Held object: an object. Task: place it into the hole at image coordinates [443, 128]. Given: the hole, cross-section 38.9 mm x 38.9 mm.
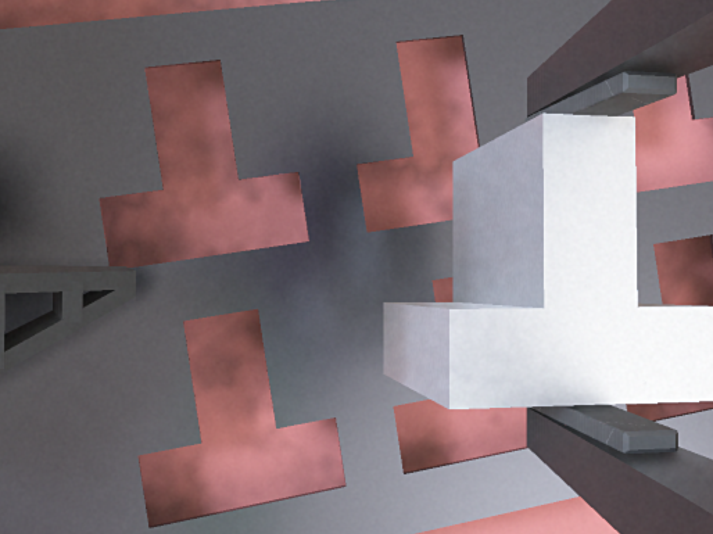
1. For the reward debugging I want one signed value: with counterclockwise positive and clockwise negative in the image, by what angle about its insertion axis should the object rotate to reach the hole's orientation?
9°
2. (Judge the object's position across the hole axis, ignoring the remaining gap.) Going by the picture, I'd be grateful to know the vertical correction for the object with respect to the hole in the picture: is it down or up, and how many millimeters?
Up, 29.1 mm
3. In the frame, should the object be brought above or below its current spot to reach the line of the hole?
Above
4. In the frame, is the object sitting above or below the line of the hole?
Below
